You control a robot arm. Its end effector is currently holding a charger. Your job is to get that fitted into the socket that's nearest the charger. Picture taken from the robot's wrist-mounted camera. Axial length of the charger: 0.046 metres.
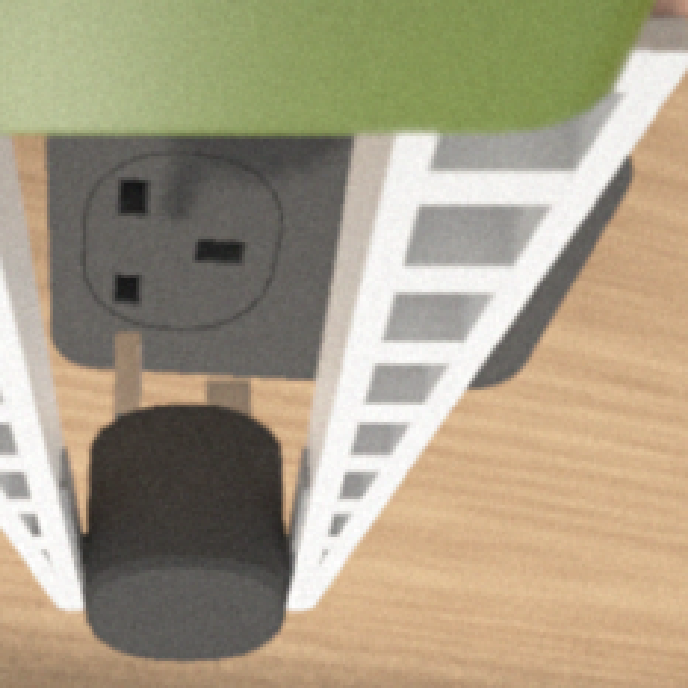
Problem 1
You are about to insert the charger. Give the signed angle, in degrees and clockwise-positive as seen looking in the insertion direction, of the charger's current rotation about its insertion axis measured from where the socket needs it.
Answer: -6°
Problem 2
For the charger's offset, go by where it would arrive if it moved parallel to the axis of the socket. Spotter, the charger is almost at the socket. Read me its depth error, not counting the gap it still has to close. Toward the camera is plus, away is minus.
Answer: -1.1 mm
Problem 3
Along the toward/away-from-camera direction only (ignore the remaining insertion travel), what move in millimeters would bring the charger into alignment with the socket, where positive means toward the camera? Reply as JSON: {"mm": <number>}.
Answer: {"mm": 1.1}
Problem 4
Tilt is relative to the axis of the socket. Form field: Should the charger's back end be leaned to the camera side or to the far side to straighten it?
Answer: The back end should be leaned 2° to the camera side.
